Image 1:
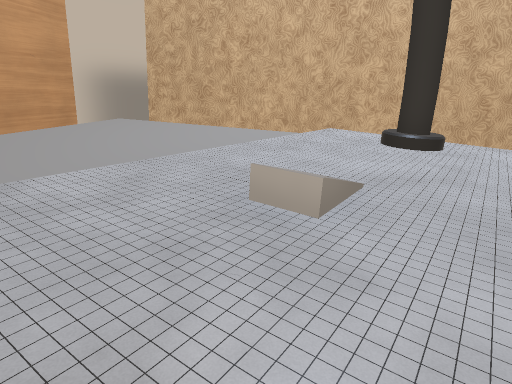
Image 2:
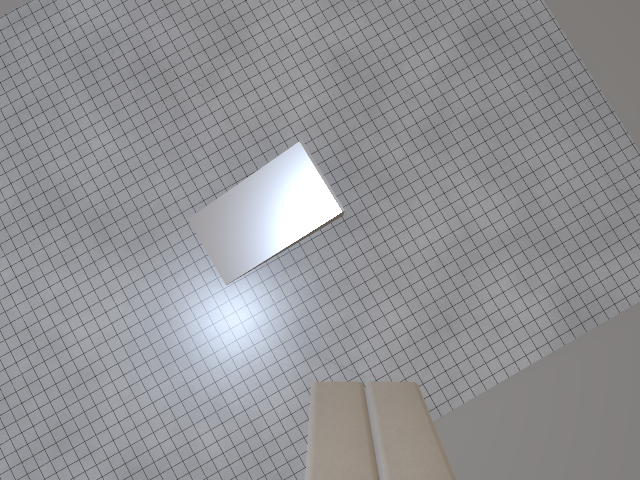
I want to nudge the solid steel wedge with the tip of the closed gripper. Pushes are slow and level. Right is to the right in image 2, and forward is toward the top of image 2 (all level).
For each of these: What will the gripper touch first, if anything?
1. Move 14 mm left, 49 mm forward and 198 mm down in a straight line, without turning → The table
